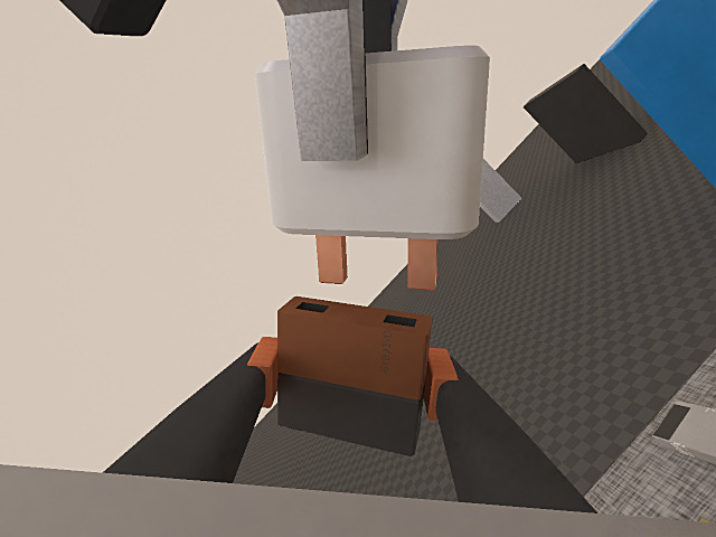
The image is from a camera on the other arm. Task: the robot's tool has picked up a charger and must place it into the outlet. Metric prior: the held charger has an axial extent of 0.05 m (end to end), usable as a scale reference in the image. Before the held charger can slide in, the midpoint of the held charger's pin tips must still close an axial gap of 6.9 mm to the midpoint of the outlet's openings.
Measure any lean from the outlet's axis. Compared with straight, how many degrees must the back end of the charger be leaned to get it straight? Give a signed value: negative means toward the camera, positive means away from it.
+5.4°
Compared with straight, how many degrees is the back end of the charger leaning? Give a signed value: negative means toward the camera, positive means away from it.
-5.4°
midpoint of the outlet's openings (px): (355, 313)
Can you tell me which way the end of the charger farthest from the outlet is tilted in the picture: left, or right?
Left
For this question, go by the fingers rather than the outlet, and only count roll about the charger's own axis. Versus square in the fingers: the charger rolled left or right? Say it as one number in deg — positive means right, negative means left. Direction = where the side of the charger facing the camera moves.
0.0
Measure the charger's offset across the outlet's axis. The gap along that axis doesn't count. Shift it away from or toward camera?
Toward
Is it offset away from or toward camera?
Away
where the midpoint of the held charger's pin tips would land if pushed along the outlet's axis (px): (374, 310)
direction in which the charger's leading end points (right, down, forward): [0.05, 0.92, 0.38]
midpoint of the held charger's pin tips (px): (376, 284)
